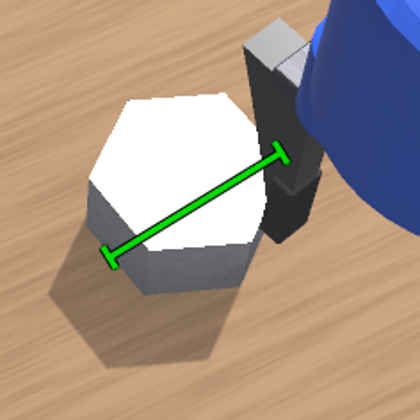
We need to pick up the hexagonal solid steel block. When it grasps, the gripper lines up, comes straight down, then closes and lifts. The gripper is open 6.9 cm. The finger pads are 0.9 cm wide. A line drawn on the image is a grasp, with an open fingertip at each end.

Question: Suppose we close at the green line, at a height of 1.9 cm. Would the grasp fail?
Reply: No.
